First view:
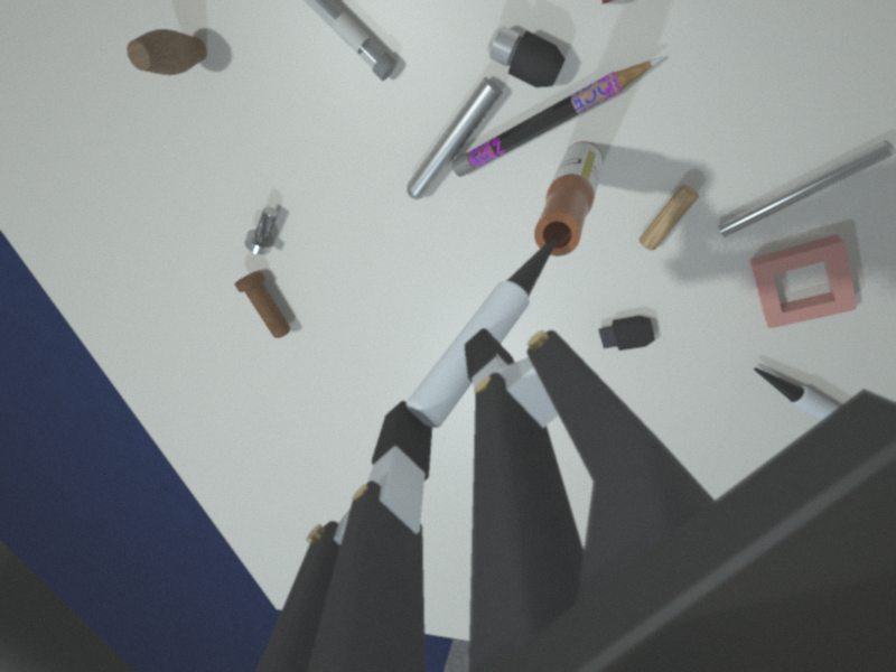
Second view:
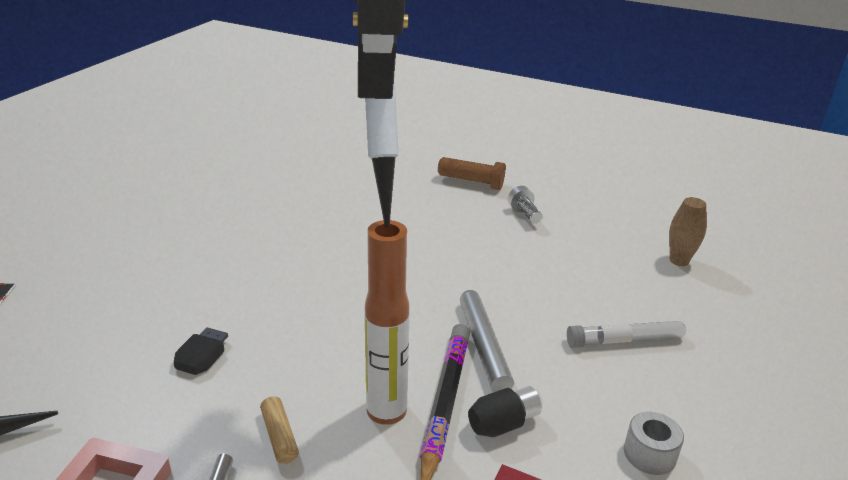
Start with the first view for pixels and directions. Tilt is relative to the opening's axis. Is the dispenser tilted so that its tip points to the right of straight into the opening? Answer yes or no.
yes
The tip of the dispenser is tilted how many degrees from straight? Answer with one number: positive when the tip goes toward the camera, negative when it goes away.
+29°
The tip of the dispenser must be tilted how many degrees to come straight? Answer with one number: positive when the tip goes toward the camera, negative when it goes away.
-29°
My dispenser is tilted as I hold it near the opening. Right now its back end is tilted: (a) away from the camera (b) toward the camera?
a
